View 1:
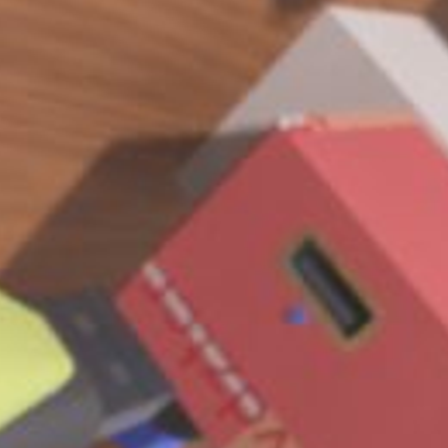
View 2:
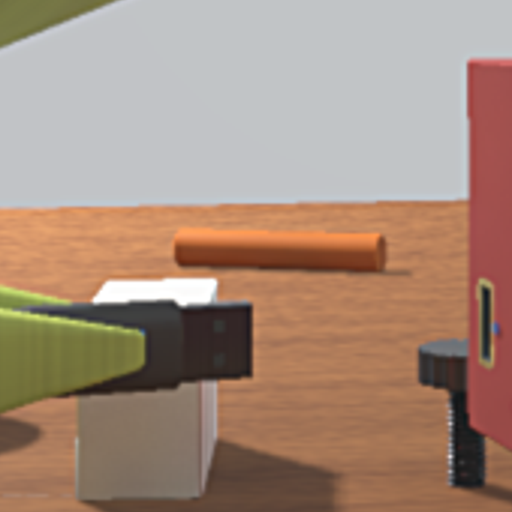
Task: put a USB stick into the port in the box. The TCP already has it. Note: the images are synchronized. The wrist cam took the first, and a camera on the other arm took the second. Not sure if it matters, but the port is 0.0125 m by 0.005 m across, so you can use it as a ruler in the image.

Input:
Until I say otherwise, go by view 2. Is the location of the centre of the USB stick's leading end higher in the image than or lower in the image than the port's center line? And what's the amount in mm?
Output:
lower, 0.2 mm
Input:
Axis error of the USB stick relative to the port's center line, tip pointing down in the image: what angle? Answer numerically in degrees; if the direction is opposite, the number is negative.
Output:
0
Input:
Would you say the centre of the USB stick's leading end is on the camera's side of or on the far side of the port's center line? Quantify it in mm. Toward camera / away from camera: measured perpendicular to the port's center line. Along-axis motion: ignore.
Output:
far side, 0.2 mm
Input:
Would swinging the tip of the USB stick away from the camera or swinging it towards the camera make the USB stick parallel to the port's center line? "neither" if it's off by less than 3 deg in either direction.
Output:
neither
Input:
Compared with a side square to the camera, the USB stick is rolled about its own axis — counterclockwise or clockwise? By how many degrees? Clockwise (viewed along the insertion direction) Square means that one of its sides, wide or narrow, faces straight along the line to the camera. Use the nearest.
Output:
clockwise, 10 deg
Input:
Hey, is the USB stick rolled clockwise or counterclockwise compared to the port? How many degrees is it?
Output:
0 deg
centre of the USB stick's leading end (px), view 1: [125, 350]
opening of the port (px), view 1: [328, 288]
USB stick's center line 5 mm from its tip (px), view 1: [91, 361]
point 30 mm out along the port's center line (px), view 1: [190, 332]
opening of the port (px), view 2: [485, 323]
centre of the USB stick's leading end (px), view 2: [250, 339]
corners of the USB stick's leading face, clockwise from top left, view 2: [247, 299], [253, 303], [253, 379], [247, 373]
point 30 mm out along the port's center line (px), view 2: [314, 333]
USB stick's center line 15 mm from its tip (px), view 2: [158, 344]
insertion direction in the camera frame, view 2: [0.95, 0.02, 0.32]
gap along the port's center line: 40.7 mm
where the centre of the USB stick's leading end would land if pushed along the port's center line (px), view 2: [485, 324]
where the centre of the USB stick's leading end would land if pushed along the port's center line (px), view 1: [328, 286]
